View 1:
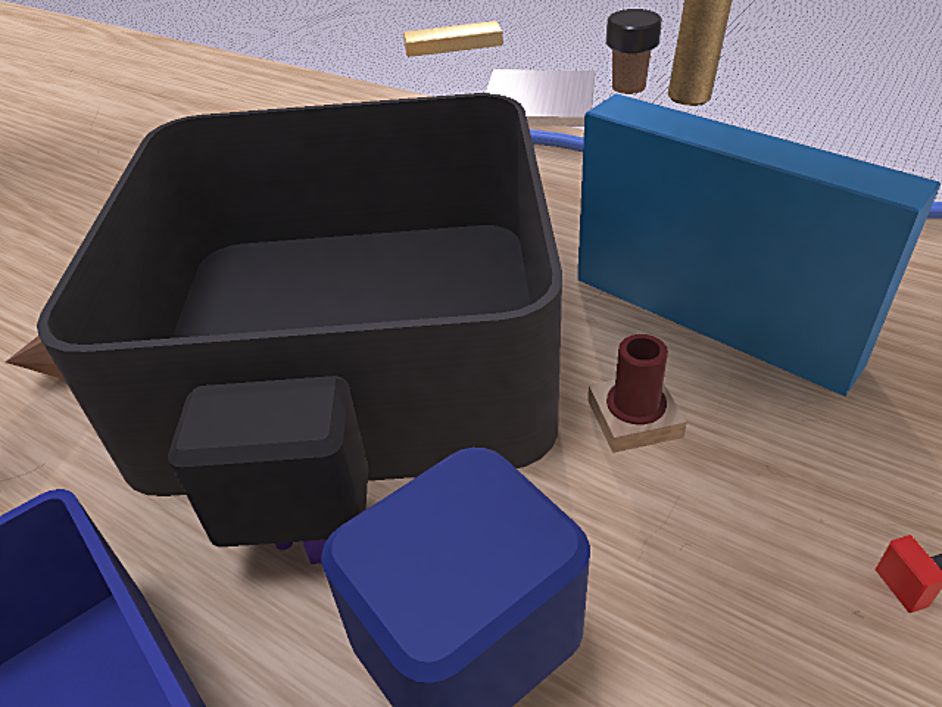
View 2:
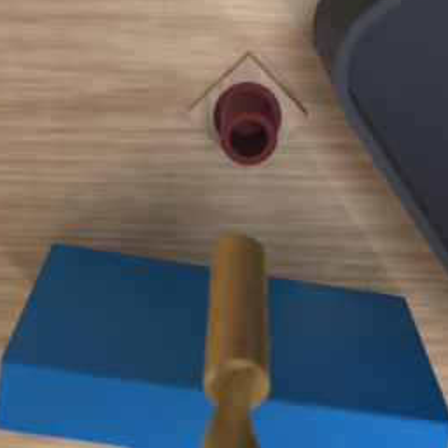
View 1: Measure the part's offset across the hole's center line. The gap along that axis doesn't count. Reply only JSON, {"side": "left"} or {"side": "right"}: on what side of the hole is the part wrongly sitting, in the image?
{"side": "right"}
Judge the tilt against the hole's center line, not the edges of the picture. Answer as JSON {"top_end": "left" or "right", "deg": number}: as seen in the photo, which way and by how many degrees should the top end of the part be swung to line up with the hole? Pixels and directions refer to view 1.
{"top_end": "left", "deg": 3}
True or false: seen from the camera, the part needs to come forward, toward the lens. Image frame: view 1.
False
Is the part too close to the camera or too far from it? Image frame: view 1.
Too close
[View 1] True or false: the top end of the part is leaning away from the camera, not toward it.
True
